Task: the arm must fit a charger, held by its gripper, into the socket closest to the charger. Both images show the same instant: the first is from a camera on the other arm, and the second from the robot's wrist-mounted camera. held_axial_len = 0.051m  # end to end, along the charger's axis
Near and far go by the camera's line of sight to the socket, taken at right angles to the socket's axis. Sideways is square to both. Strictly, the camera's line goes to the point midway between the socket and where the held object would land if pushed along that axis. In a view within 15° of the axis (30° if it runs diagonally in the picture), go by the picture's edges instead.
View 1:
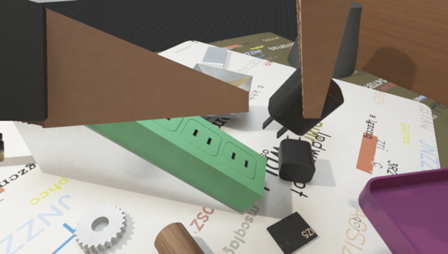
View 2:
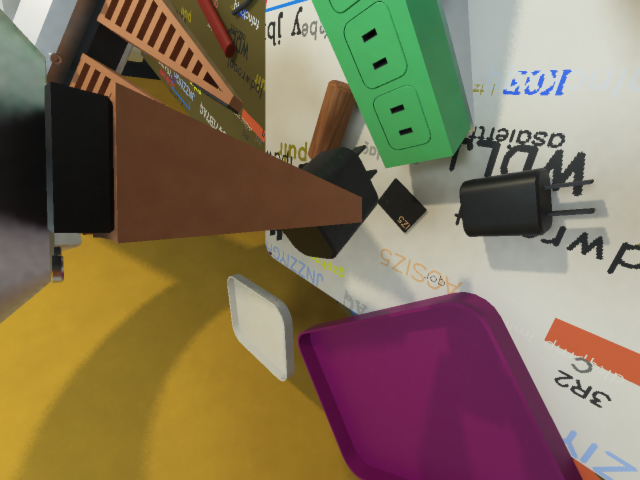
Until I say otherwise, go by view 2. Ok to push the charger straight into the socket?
Yes. It's lined up and straight, so slide it straight in.

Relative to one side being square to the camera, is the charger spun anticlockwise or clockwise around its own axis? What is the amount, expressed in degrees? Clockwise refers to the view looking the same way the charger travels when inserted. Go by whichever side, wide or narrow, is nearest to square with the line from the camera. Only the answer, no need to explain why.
clockwise, 27°

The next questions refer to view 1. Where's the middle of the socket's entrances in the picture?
(240, 159)

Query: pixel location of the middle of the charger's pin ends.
(270, 131)

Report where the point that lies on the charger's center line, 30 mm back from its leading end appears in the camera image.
(299, 103)

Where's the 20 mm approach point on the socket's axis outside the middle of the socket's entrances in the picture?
(254, 145)

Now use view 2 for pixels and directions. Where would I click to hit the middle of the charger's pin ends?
(366, 159)

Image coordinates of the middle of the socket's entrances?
(401, 120)

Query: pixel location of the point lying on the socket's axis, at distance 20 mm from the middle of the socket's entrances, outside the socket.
(384, 139)

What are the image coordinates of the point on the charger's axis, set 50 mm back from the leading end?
(301, 229)

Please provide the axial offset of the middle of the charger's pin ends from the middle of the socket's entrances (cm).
3.85 cm

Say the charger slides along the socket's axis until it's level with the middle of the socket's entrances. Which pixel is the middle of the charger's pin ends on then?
(401, 120)

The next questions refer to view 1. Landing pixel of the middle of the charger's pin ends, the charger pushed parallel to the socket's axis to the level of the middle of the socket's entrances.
(240, 159)
